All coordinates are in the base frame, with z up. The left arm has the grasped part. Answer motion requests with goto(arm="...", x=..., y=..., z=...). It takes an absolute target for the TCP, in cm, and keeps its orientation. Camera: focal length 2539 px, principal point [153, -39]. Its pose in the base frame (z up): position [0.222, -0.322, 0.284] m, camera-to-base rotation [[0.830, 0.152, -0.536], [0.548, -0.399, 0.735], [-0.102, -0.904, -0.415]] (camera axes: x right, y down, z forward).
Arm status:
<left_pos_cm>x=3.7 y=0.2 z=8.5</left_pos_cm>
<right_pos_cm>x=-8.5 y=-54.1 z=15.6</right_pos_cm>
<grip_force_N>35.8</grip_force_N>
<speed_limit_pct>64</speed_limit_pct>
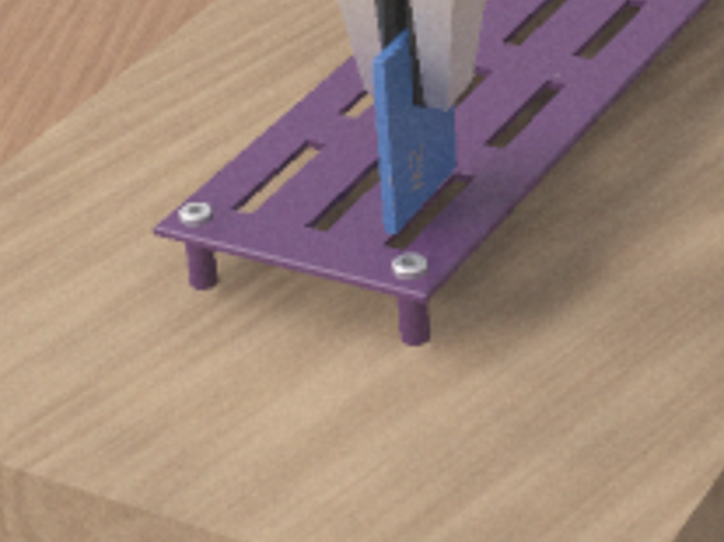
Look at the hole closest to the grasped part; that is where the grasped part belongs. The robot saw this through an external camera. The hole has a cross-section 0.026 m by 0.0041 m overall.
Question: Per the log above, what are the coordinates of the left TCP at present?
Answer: x=3.7 y=0.2 z=8.5

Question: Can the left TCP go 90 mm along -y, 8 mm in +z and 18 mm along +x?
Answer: goto(arm="left", x=5.5, y=-8.8, z=9.3)

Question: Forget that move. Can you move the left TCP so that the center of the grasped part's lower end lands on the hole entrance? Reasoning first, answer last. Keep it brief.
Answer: Now at x=3.7 y=0.2 z=8.5
Move by x=0.2 y=0.0 z=-0.2
x: 3.7 + 0.2 = 3.9
y: 0.2 + 0.0 = 0.2
z: 8.5 - 0.2 = 8.3
Answer: goto(arm="left", x=3.9, y=0.2, z=8.3)
